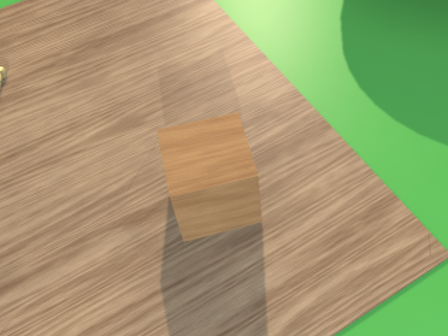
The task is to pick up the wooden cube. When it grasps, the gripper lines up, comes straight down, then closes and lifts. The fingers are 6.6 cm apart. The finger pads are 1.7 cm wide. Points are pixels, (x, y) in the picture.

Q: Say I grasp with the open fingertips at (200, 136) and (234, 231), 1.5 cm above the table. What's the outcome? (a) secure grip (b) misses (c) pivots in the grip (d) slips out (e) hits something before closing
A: a
